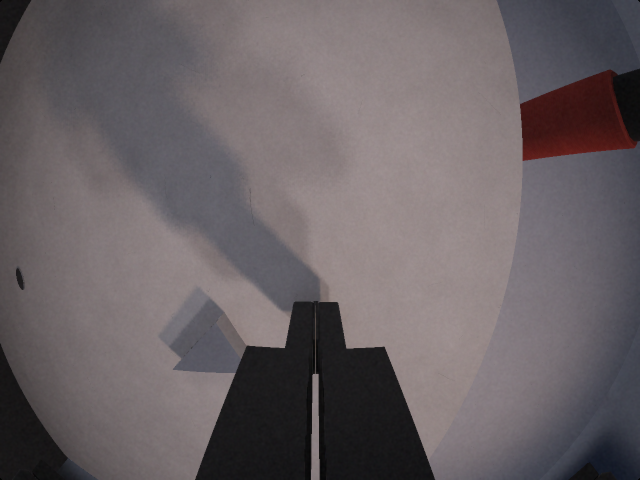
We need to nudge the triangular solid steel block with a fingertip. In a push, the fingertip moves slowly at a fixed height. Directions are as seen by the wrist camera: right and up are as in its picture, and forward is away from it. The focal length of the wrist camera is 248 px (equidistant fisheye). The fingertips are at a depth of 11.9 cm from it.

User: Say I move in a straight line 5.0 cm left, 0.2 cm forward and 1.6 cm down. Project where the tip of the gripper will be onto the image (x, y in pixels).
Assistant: (224, 339)

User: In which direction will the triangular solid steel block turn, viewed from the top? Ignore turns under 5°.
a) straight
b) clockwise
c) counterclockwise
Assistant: c

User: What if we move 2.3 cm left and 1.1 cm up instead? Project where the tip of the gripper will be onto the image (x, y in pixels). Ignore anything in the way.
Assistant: (270, 293)
